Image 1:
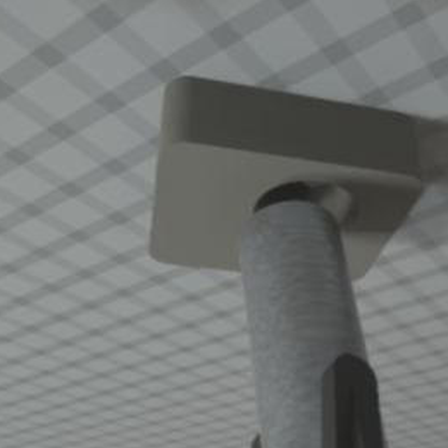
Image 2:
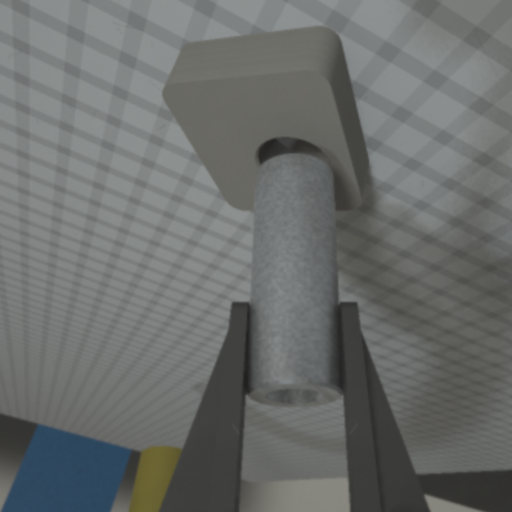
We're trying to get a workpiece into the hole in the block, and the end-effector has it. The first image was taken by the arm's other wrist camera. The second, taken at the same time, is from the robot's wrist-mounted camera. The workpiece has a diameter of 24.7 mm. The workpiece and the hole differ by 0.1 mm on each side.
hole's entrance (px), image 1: (305, 212)
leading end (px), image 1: (288, 238)
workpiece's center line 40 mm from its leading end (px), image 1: (313, 381)
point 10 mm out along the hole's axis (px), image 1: (306, 246)
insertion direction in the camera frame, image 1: [-0.03, -0.92, 0.40]
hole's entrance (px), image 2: (293, 165)
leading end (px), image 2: (294, 179)
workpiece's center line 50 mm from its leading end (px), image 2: (294, 327)
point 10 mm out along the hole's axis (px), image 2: (287, 188)
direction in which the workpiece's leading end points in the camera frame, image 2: [0.00, -0.88, 0.47]
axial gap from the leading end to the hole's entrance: 11.0 mm
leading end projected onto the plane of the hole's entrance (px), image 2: (301, 153)
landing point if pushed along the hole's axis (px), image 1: (288, 200)

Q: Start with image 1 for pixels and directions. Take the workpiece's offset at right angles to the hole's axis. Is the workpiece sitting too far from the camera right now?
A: No

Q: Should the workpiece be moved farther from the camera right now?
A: Yes

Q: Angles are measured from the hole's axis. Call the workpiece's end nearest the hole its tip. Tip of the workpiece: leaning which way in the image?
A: Left

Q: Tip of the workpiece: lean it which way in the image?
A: Right

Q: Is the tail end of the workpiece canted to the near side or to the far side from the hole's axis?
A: near side
